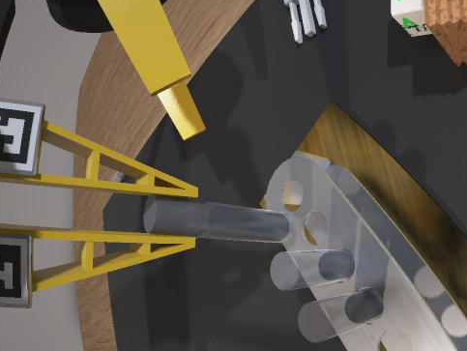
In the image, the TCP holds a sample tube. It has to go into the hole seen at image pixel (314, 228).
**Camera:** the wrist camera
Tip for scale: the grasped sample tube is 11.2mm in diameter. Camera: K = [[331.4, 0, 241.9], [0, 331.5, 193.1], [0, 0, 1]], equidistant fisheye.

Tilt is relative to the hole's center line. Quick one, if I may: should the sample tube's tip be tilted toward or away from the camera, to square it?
Away

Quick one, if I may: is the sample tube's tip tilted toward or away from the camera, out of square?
Toward

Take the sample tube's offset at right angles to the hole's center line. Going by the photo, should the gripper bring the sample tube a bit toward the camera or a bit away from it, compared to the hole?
A bit toward the camera, 7.0 mm.

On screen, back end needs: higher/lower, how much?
Lower, 3°

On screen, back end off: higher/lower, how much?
Higher, 3°
